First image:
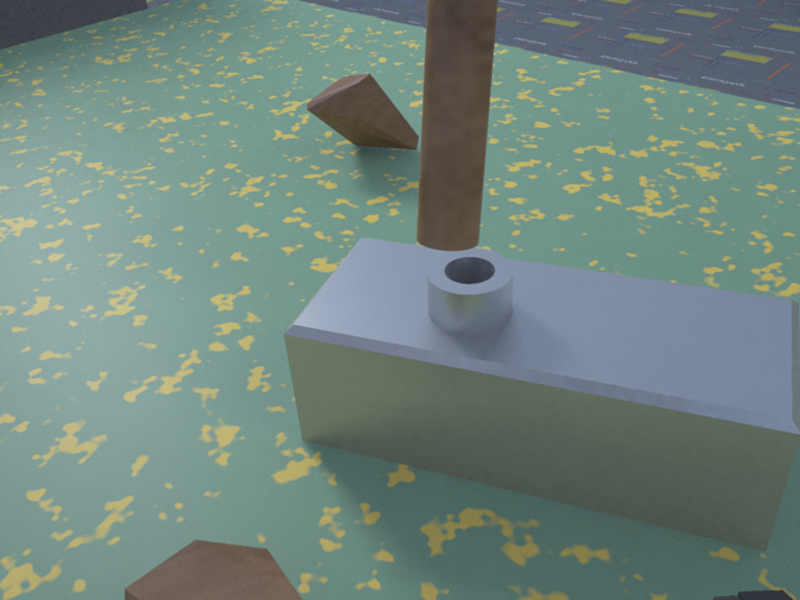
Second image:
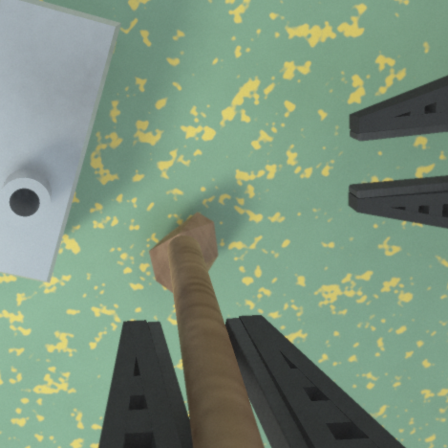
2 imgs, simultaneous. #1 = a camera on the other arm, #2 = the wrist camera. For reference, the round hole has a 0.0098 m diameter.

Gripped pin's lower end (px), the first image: [447, 240]
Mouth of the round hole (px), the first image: [469, 270]
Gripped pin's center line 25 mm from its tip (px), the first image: [460, 38]
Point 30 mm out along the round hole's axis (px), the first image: [467, 123]
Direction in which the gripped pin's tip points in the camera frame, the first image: [-0.04, 0.91, 0.41]
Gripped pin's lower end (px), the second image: [183, 250]
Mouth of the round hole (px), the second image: [24, 202]
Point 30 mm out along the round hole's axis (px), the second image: [14, 247]
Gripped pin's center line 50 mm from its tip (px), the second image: [218, 403]
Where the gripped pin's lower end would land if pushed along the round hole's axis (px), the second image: [156, 202]
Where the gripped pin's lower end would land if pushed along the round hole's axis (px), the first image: [453, 421]

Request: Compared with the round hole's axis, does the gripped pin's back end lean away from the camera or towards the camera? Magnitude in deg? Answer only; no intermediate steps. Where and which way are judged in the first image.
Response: Away, 11°

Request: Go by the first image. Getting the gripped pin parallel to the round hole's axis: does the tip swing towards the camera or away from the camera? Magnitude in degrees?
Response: Away, 11°

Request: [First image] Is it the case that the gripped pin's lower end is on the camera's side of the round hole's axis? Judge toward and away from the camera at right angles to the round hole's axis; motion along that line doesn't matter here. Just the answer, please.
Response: Yes

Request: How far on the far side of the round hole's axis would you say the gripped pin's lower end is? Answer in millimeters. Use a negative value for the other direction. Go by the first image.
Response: -42.3

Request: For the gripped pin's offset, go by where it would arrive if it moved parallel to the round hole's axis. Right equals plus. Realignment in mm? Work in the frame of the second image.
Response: -41.7 mm

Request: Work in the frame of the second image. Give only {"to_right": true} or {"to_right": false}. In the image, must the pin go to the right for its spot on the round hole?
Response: {"to_right": false}
